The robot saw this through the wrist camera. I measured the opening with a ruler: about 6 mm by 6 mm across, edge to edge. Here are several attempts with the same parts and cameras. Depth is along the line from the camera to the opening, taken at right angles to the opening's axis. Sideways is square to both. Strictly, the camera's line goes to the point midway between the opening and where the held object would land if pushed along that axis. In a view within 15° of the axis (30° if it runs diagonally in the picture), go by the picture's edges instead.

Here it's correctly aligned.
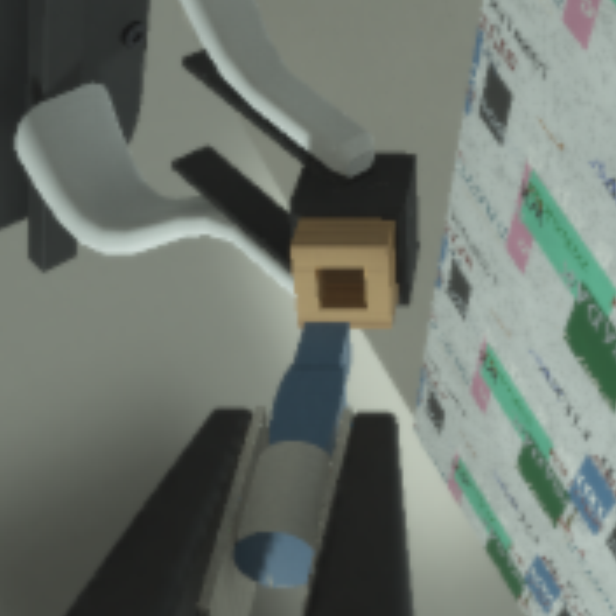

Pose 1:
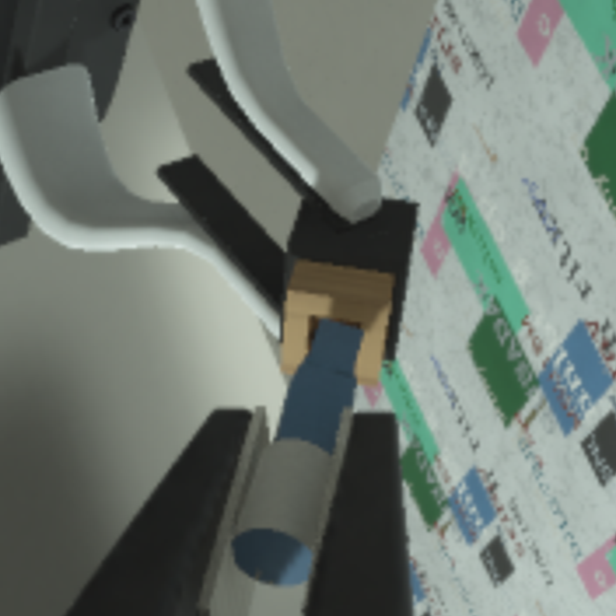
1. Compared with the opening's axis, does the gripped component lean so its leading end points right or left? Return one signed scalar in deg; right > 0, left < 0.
2

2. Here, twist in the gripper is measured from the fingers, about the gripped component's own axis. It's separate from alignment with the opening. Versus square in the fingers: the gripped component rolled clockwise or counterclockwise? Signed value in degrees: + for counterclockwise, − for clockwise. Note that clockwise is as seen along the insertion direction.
-18

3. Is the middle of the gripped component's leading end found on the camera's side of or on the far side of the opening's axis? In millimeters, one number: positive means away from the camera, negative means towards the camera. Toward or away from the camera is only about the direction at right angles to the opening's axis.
-1

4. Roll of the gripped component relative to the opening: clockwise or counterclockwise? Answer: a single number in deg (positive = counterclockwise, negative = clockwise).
-9

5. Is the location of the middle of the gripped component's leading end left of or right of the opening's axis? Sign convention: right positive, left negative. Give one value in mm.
1

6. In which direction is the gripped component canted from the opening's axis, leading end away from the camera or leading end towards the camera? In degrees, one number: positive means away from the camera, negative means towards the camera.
0

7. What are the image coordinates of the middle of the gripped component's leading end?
[338, 340]

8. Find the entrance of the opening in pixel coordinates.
[333, 340]

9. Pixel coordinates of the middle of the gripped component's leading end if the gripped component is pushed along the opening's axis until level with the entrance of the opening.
[340, 332]

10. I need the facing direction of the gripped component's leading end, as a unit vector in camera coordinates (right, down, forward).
[0.05, -0.53, 0.85]

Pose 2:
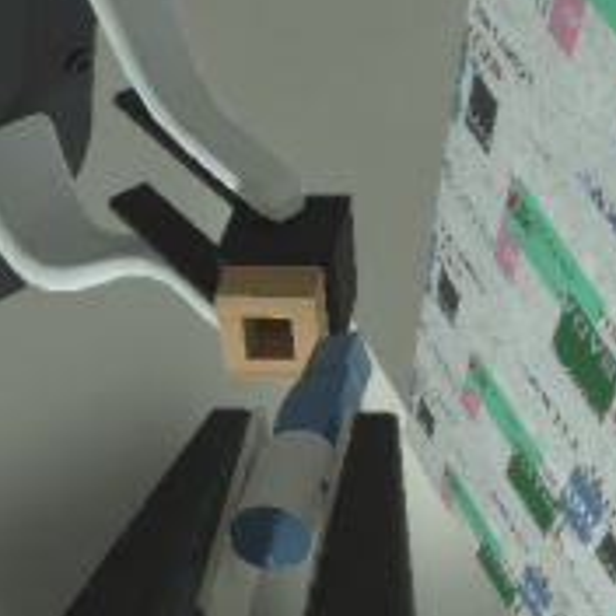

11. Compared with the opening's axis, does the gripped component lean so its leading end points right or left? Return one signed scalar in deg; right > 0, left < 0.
5

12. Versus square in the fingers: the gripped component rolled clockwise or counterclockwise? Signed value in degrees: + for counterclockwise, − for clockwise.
17

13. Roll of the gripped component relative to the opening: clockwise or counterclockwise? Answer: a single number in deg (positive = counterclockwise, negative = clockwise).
17

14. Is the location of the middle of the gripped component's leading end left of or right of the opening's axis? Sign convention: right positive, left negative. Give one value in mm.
9

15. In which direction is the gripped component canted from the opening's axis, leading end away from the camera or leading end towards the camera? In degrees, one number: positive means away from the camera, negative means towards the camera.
5

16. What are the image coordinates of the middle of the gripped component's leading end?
[346, 352]

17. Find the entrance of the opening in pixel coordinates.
[268, 339]

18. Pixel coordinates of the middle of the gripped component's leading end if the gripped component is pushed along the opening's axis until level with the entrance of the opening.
[348, 342]

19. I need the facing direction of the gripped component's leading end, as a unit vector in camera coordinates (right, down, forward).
[0.07, -0.44, 0.90]

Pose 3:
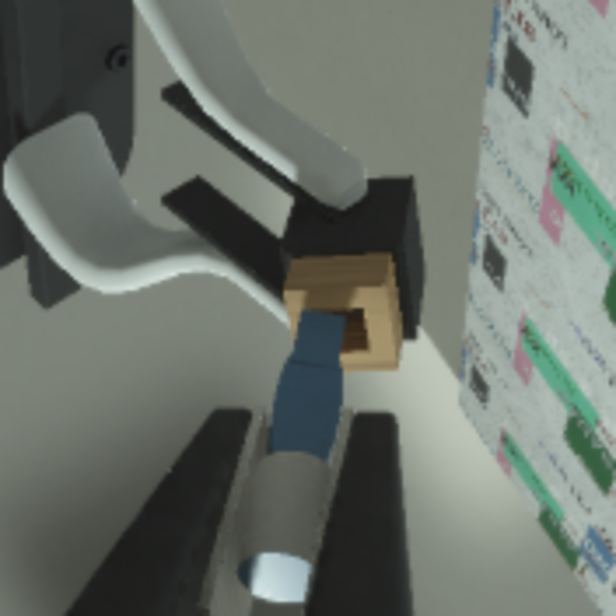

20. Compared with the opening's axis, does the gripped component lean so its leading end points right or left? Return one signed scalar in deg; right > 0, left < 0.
-2

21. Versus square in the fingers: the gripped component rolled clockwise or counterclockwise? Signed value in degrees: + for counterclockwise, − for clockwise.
-13

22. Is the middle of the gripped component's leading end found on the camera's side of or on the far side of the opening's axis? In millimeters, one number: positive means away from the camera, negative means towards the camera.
0

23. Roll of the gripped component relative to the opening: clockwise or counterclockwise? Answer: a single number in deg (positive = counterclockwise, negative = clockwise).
-17

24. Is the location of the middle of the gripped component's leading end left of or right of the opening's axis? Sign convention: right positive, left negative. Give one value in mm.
-2

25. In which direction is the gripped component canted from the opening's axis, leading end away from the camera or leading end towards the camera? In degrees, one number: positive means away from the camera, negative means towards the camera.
-4

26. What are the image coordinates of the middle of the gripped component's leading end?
[320, 328]

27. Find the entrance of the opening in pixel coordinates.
[341, 331]

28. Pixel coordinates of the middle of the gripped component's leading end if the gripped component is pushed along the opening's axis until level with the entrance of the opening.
[321, 325]

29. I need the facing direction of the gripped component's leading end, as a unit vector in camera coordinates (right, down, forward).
[-0.01, -0.63, 0.78]

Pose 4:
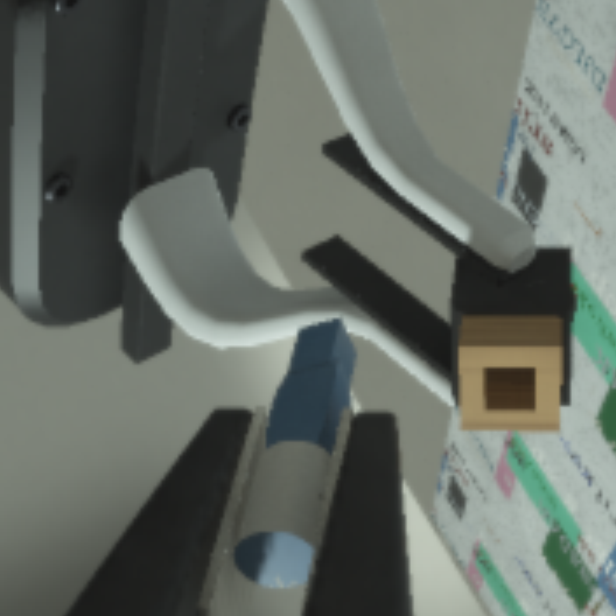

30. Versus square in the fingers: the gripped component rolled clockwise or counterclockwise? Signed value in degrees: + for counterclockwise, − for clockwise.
17

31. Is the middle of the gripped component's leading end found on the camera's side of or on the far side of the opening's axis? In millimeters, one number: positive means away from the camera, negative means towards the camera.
-3

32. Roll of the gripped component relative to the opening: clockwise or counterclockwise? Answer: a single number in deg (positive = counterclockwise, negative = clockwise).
17

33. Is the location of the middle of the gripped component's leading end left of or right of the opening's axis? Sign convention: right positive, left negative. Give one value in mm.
-22

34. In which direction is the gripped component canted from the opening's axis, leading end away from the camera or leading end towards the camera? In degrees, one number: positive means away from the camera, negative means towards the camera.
-4

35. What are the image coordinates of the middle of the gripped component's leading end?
[328, 339]

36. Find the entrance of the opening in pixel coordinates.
[510, 389]

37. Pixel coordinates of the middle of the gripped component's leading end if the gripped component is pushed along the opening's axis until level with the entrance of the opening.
[329, 338]

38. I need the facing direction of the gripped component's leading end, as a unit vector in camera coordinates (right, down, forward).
[0.01, -0.54, 0.84]

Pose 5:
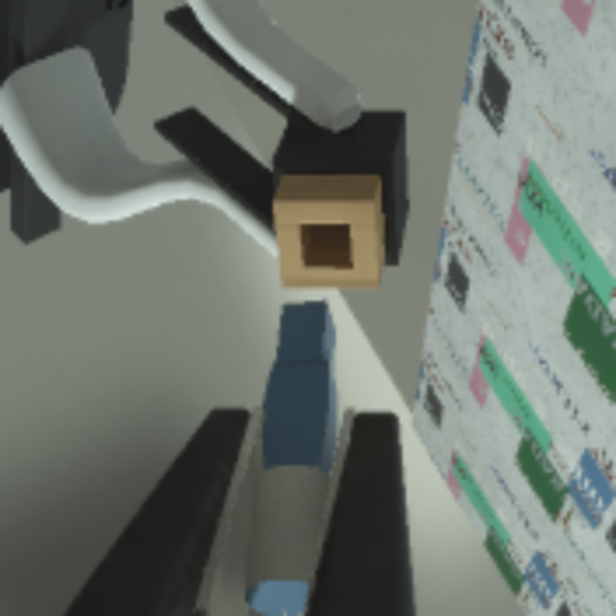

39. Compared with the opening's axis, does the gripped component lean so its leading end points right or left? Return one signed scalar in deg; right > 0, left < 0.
-8

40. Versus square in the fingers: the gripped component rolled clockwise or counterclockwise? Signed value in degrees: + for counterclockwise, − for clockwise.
5

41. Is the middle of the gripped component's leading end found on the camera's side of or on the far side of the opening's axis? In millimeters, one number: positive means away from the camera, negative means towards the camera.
4

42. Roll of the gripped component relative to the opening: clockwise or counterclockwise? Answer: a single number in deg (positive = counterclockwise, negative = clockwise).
6

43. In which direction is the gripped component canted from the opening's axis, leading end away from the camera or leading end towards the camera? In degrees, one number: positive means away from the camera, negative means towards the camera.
-13

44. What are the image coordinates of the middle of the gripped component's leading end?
[309, 316]

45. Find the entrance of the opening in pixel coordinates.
[326, 246]

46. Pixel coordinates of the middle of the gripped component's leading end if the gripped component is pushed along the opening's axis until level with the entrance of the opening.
[321, 272]

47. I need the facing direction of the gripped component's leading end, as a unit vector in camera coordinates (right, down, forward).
[-0.05, -0.73, 0.68]

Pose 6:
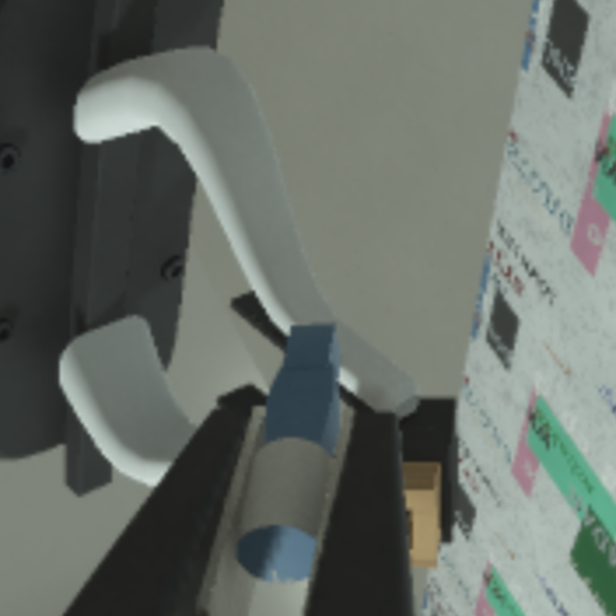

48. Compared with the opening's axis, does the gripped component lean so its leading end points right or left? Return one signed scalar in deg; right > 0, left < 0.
-5

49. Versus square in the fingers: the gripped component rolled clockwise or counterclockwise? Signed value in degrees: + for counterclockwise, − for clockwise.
4

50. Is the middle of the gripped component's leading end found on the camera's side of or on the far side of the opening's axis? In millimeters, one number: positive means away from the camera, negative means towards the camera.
-25

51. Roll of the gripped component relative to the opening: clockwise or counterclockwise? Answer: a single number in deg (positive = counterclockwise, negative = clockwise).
5

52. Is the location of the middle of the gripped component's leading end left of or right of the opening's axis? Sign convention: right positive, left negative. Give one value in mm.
-15

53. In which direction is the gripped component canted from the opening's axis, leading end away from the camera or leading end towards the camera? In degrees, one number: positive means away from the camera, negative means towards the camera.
-7

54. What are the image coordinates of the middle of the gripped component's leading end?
[316, 342]

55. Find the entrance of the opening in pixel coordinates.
[389, 528]

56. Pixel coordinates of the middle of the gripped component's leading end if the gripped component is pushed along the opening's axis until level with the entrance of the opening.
[321, 330]

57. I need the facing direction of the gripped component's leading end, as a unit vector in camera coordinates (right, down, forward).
[-0.04, -0.52, 0.86]

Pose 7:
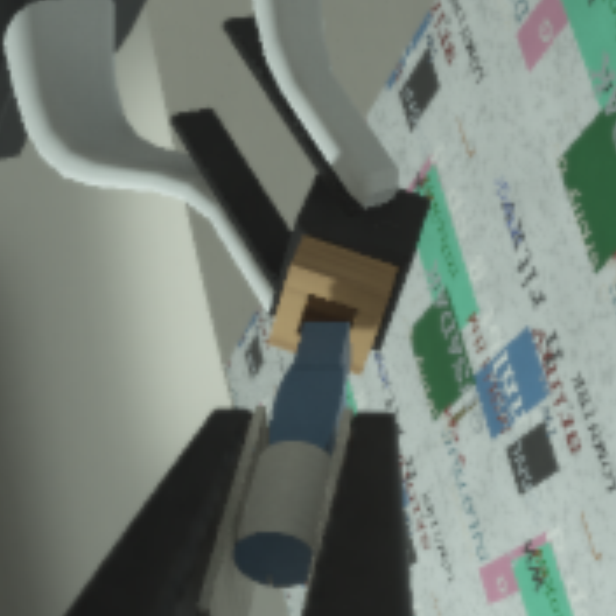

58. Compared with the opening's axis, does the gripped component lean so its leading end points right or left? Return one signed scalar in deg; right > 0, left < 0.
-3

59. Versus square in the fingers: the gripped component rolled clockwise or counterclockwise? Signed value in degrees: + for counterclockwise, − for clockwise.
0

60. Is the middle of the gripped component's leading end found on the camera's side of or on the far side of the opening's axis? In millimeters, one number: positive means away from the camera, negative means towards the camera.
1

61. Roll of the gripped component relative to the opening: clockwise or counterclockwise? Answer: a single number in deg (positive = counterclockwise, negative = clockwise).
19

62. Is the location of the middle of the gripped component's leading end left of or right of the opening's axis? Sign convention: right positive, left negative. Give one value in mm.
1

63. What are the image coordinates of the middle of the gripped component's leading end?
[328, 339]

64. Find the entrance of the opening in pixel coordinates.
[326, 321]

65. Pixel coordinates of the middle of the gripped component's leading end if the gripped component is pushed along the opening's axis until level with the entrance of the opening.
[332, 329]

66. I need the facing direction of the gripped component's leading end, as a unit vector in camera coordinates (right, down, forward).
[0.01, -0.54, 0.84]
